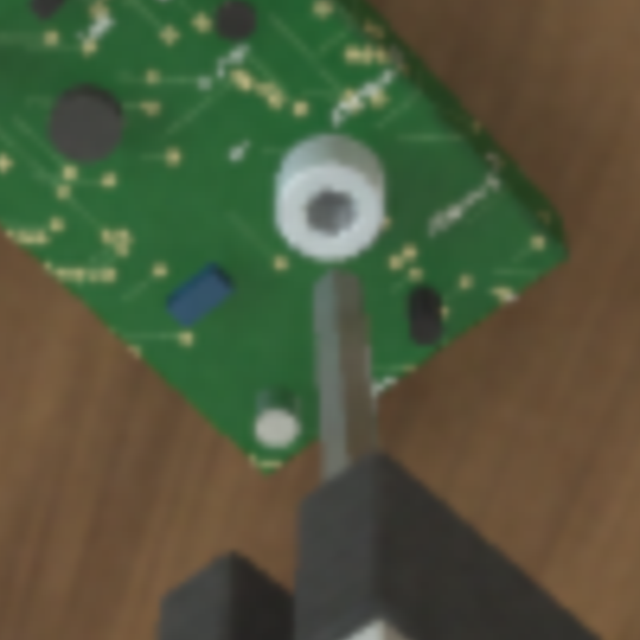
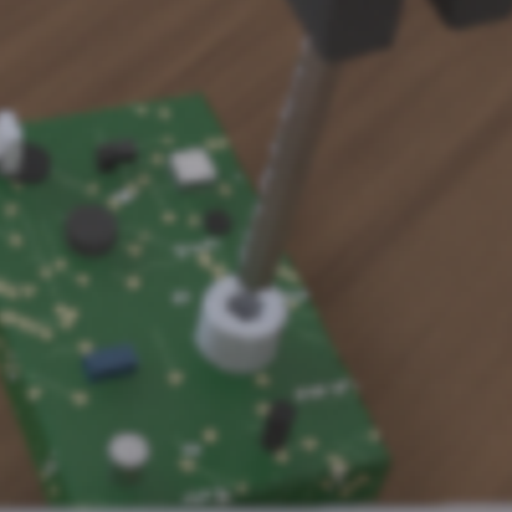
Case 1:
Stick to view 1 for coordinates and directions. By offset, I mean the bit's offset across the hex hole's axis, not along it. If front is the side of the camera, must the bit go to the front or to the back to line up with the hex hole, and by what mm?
To the front, 3.7 mm.

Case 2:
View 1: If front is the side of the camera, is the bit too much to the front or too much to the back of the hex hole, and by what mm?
Too much to the back, 3.7 mm.

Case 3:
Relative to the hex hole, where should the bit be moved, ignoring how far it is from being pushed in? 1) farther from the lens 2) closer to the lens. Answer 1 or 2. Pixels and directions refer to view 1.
2
